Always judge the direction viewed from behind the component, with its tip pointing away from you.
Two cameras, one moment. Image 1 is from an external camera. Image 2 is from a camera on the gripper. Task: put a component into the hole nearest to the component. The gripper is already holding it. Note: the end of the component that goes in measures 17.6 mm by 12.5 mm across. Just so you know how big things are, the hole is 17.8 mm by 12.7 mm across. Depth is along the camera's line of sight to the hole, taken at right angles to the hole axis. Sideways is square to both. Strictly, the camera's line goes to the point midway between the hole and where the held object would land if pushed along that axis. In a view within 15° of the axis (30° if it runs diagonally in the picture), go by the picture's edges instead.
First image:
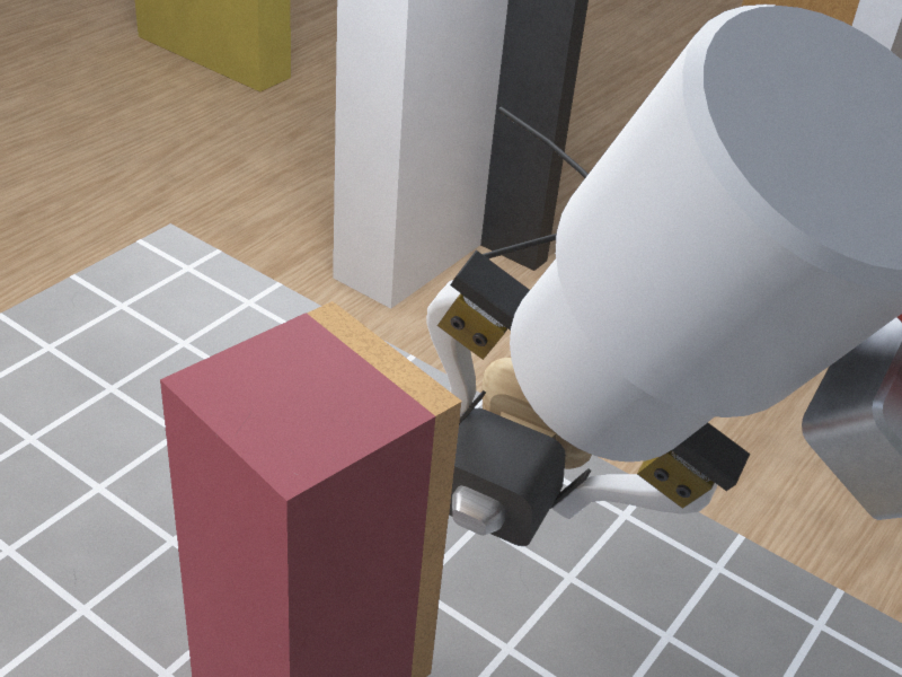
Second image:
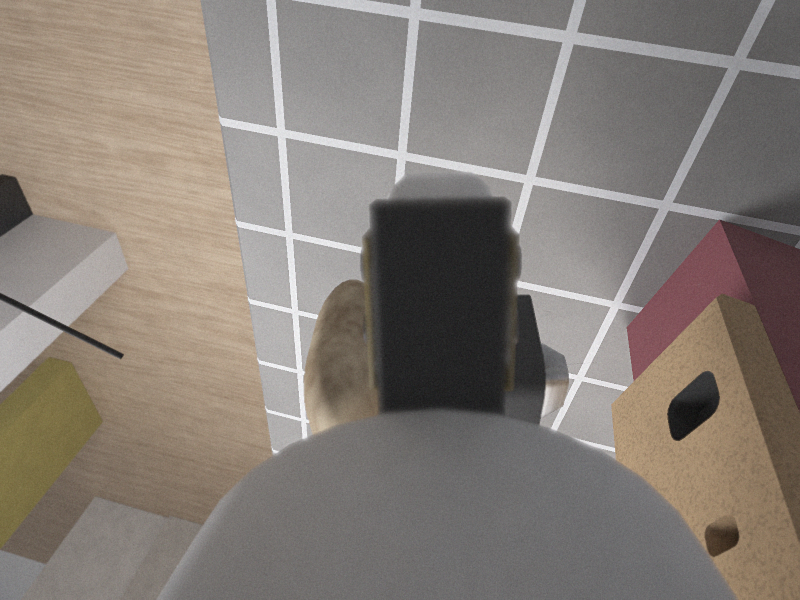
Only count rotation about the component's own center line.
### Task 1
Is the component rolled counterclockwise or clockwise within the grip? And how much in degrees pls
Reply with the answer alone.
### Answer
25 deg clockwise
